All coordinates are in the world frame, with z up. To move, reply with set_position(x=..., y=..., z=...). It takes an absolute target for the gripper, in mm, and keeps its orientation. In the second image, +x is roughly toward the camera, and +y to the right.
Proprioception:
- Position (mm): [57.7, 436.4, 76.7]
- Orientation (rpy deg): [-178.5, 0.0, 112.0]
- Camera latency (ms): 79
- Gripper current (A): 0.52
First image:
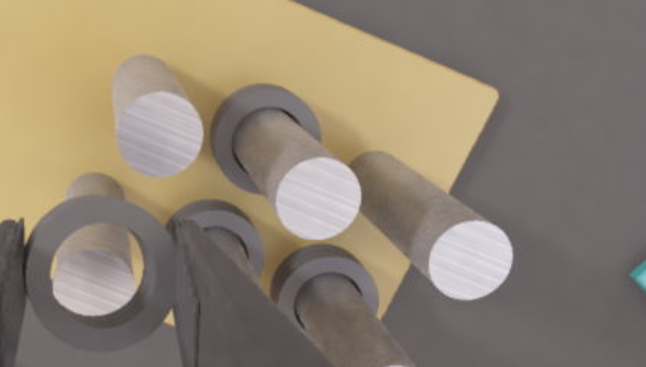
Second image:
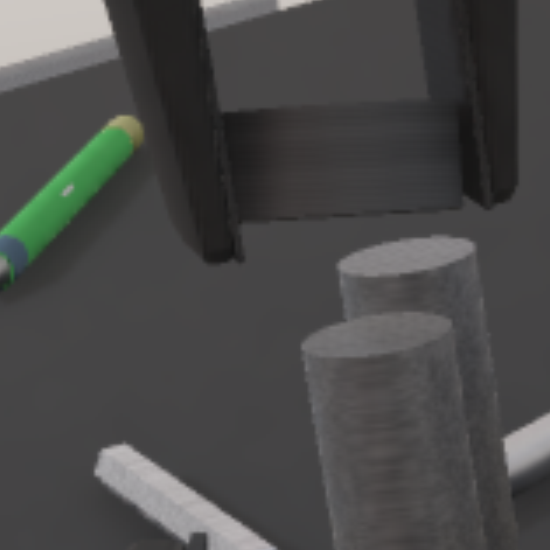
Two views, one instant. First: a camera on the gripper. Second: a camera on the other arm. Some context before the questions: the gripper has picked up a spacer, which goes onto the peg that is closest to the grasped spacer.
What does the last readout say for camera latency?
79 ms
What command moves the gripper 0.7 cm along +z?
set_position(x=57.7, y=436.4, z=83.7)
